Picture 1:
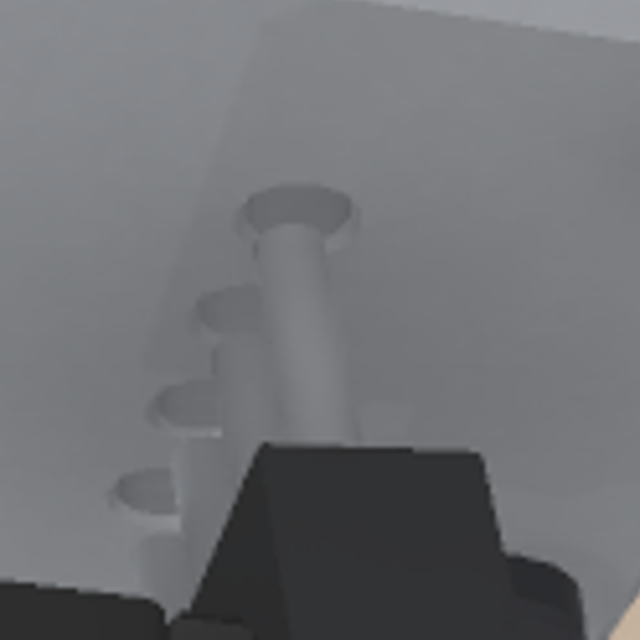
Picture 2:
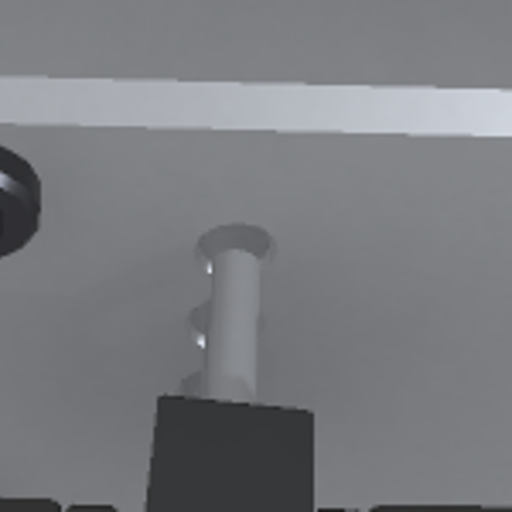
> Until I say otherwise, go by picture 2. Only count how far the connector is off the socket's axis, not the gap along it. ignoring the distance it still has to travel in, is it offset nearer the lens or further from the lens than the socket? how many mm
nearer the lens, 1 mm

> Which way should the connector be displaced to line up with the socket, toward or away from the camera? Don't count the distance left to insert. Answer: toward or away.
away

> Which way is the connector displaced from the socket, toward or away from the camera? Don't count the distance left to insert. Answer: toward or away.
toward

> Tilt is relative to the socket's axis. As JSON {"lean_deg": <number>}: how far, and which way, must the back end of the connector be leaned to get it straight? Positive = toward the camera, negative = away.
{"lean_deg": 3}

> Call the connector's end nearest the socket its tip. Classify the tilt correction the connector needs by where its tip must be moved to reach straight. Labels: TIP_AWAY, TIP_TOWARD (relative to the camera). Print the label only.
TIP_AWAY

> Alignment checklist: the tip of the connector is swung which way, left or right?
right
